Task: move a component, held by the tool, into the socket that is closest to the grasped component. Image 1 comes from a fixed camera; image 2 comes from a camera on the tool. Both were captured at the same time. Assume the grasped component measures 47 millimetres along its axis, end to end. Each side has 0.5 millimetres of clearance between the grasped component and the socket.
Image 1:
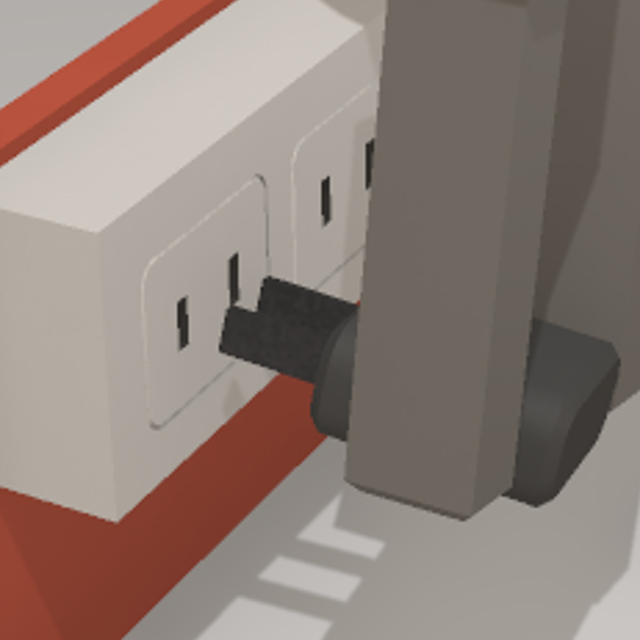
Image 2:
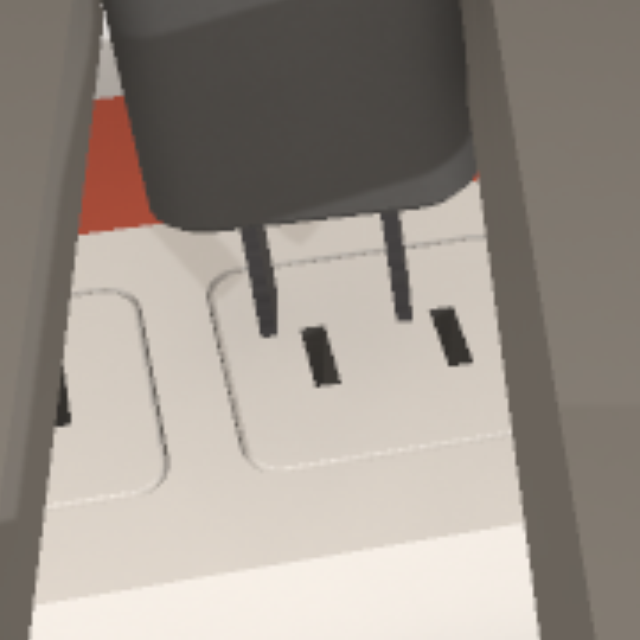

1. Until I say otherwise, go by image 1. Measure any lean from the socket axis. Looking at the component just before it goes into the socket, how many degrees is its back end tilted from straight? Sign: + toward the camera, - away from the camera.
-11°
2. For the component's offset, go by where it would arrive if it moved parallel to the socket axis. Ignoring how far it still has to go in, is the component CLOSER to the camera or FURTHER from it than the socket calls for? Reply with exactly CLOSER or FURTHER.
FURTHER
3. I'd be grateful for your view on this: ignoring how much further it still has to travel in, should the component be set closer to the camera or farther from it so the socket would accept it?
closer
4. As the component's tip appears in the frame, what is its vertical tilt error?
Tip tilted up
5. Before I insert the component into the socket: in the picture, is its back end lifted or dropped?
Dropped
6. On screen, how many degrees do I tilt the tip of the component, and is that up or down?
4°, down
